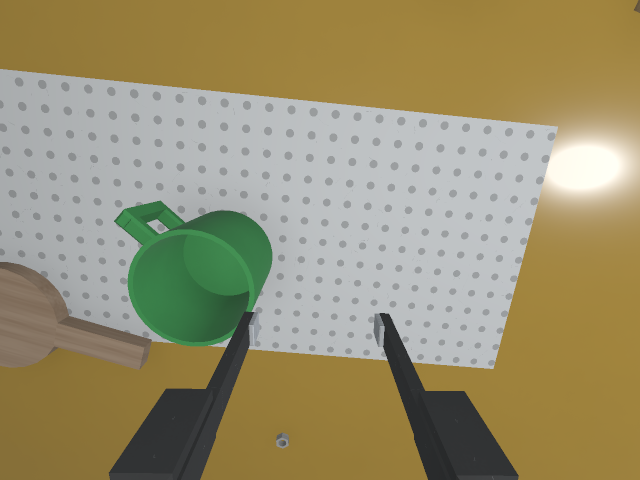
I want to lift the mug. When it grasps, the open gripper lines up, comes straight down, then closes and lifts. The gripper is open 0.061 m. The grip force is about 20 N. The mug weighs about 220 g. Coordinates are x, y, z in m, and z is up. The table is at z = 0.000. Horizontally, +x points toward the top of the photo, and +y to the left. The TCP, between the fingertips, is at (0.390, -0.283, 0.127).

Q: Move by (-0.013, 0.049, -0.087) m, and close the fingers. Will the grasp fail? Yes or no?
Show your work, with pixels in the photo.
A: Open fingertips: (219, 283) and (294, 283)
Their height above the table: 0.040 m
Way in: clear.
The fingers overlap it by 0.042 m from their tips.
Width at the pads: 0.006 m
Once gripped, the pads press on it head-on.
Weight: about 220 g
Center of mass: (209, 262), 0.046 m horizontally from the middle of where it's gripped
The pads can hold that.
Answer: No
